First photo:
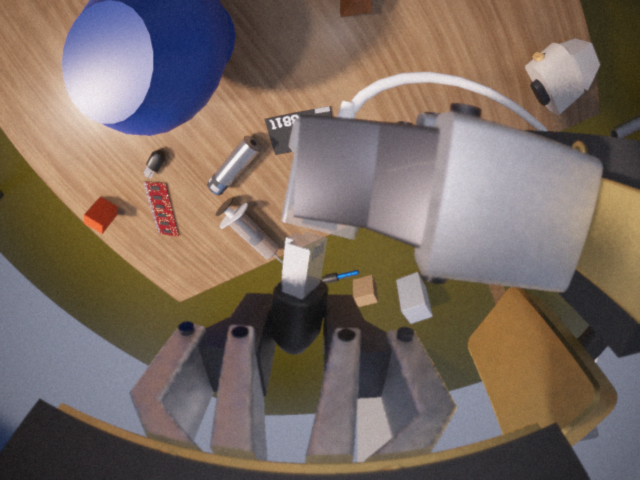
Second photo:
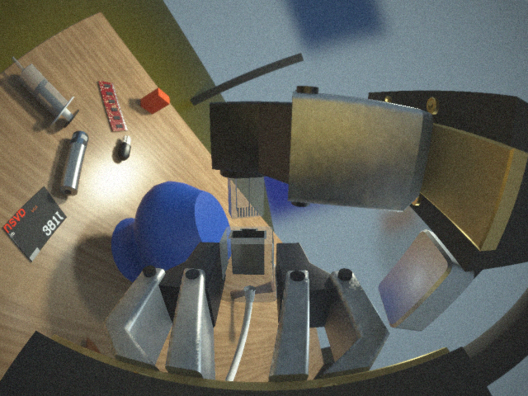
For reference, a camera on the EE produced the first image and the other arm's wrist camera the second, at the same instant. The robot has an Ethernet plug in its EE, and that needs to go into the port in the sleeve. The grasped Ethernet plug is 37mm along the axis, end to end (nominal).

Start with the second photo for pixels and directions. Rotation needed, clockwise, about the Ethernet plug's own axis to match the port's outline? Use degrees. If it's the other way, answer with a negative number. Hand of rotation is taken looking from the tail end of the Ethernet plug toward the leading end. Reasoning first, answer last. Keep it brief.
Across its leading end, its midline runs from [230, 216] to [260, 213]
Matched to the port, that would run from [230, 214] to [261, 214]
So it's rolled about 18° anticlockwise
=> 18
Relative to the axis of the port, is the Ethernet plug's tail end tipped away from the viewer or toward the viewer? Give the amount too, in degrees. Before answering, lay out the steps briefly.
Leading end at [245, 214]
10 mm back along its center line: [245, 188]
If it were straight, that would be at [245, 187]
The difference has a component of 0.4 px toward the viewer
At about 0.47 px/mm, that's 0.4 / 0.47 = 0.9 mm
Its tail end leans asin(0.9 / 10) = 5° that way, so its leading end points away from the viewer
=> 5° toward
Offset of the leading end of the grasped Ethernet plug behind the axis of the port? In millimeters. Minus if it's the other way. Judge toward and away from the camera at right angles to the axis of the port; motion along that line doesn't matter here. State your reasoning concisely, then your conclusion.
The second photo: leading end at [245, 214], port at [247, 234]
The first photo: leading end at [308, 240], port at [321, 219]
Let g be the gap along the axis, d the offset away from the second photo's camera, and s the offset to the right in the second photo
s ≈ -0.7 mm
In the second photo it looks 7.3 mm out along the axis: 0.93 g + 0.36 d = 7.3
In the first photo it looks -2.3 mm across the axis (right is positive): -0.99 d - 0.12 s = -2.3
Solving: g = 6.9 mm, d = 2.4 mm
=> 2.4
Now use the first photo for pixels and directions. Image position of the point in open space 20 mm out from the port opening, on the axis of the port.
[306, 284]
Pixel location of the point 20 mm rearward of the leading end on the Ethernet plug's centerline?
[299, 301]
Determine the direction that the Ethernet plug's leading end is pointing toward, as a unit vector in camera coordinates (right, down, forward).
[0.14, -0.92, -0.36]
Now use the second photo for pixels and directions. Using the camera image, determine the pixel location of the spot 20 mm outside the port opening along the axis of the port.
[247, 180]
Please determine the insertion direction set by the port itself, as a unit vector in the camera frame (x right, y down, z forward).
[0.00, 0.98, 0.21]
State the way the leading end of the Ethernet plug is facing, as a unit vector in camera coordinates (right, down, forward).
[-0.01, 0.96, 0.29]
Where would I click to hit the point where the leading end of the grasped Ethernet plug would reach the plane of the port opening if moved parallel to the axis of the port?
[246, 232]
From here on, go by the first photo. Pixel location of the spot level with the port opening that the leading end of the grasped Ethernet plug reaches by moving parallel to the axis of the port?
[313, 216]
